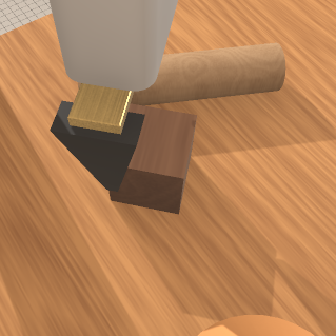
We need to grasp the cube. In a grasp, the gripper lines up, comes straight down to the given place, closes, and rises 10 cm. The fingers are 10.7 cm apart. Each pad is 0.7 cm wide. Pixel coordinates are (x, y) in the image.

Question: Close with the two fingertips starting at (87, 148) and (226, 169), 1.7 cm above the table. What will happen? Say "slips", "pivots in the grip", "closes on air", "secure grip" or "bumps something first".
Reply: secure grip
